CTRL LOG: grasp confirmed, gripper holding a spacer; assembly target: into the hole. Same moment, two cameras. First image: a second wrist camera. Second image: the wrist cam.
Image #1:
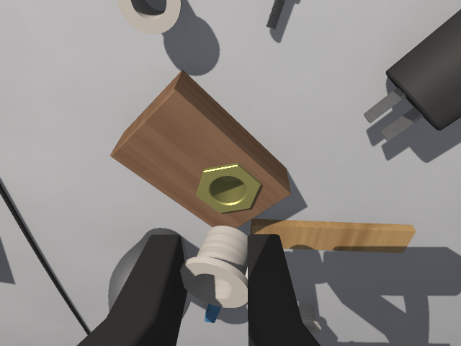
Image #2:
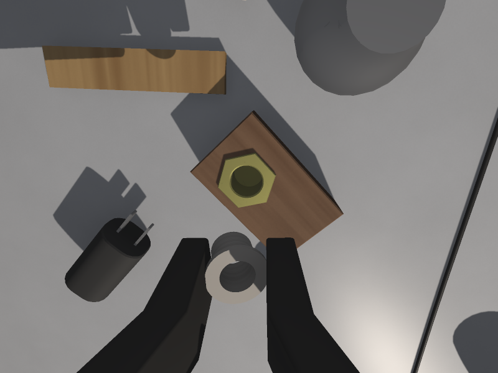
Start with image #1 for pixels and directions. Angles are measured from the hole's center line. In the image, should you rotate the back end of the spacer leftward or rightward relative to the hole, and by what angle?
Rightward, 14°
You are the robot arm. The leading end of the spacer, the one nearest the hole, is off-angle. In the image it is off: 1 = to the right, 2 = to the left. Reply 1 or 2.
1
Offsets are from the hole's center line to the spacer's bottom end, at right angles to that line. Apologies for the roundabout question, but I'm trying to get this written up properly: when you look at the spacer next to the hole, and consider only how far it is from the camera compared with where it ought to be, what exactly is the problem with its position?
It's too close to the camera
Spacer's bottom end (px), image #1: x=229, y=242
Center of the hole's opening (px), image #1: x=227, y=191
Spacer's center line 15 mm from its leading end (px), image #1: x=214, y=283
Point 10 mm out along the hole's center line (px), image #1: x=227, y=206
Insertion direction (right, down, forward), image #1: [0.03, -0.61, 0.79]
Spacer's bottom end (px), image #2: x=231, y=250
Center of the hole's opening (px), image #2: x=246, y=181
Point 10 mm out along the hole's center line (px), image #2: x=244, y=187
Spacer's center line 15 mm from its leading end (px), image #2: x=237, y=275
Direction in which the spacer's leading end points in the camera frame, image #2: [-0.19, -0.30, 0.94]
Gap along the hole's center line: 41.2 mm
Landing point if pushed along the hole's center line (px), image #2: x=242, y=207
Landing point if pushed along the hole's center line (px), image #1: x=232, y=165
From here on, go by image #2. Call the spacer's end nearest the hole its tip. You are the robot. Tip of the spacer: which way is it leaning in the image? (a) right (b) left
b
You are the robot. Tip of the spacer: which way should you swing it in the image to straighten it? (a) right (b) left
a
